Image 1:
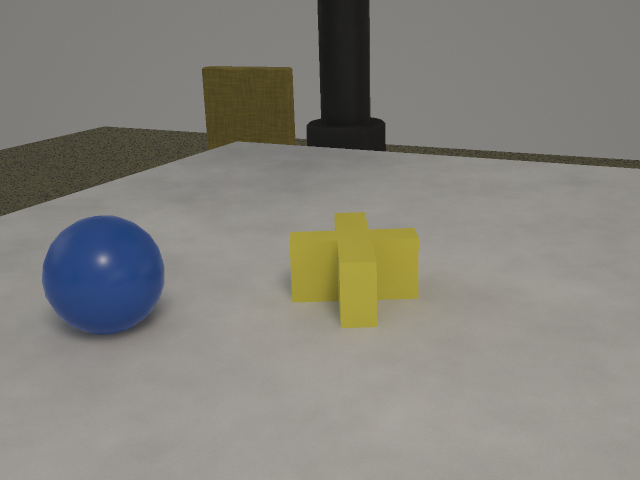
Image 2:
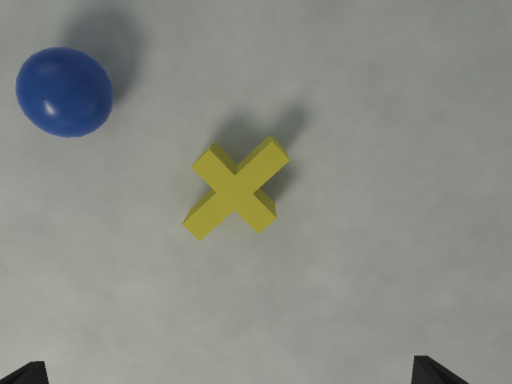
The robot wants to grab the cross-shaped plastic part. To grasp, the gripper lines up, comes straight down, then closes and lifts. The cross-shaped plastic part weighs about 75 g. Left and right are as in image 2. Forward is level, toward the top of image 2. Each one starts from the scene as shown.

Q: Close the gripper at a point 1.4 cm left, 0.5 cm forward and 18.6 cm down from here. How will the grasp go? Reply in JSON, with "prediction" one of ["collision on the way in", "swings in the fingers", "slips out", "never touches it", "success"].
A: {"prediction": "success"}

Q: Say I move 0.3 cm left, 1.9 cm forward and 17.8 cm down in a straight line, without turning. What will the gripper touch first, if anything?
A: Nothing

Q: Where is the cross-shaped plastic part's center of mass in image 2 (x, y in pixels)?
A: (236, 186)

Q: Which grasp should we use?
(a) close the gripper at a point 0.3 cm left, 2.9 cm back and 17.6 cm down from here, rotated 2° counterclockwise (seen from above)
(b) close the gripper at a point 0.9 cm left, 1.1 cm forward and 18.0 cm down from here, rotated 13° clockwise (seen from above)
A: (b)

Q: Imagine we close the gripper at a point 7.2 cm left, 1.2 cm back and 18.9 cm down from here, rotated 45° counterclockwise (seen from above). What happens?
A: A finger hits the cross-shaped plastic part on the way in.

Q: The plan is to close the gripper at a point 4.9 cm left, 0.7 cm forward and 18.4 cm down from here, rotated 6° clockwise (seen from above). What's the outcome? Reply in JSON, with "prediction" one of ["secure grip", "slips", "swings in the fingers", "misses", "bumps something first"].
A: {"prediction": "bumps something first"}
